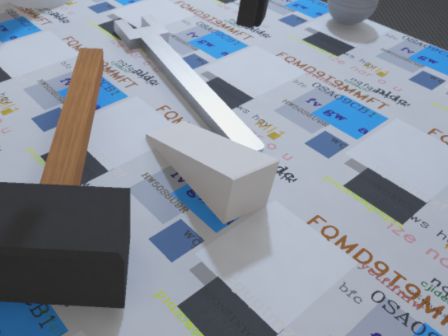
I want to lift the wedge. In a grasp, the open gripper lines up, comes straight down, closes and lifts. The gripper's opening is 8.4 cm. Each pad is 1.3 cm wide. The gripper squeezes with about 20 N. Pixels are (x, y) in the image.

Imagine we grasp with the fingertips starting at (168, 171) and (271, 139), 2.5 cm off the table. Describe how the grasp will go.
It's held firmly, and lifts cleanly.
